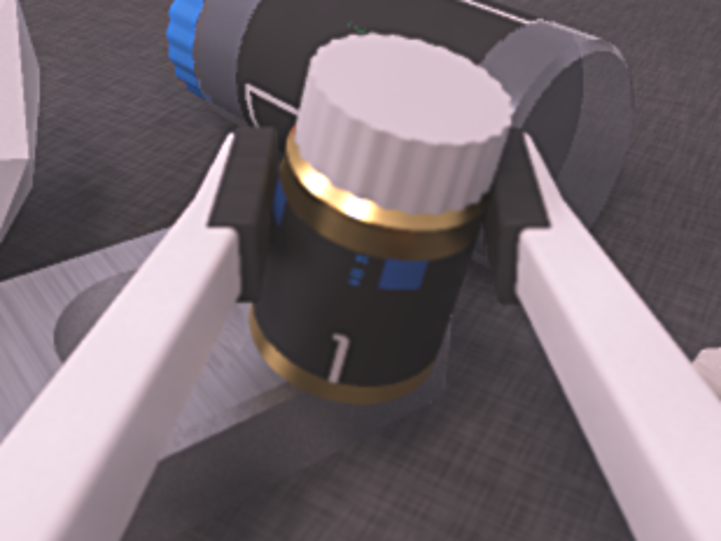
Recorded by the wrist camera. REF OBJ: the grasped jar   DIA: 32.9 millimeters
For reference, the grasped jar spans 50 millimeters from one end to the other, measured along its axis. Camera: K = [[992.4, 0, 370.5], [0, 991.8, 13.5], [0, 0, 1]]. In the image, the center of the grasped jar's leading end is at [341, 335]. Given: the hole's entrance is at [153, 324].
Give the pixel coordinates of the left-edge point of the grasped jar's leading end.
[258, 327]
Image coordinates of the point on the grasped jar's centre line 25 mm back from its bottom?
[374, 219]
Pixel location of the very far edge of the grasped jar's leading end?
[336, 278]
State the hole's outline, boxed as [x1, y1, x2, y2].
[53, 267, 249, 392]
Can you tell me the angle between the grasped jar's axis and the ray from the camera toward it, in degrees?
48
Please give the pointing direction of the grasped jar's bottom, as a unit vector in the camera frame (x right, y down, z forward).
[-0.22, 0.88, 0.42]
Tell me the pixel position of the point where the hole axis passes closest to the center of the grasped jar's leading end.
[153, 302]
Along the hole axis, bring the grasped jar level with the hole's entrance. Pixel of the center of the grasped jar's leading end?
[340, 358]
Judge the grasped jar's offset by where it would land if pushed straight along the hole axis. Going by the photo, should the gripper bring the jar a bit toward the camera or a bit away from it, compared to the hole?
A bit away from the camera, 10.2 mm.
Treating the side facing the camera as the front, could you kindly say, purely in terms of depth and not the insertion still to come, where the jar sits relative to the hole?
In front of it
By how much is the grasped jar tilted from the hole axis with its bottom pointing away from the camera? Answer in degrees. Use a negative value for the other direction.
5
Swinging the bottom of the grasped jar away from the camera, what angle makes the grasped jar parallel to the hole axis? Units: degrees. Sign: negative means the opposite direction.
-5
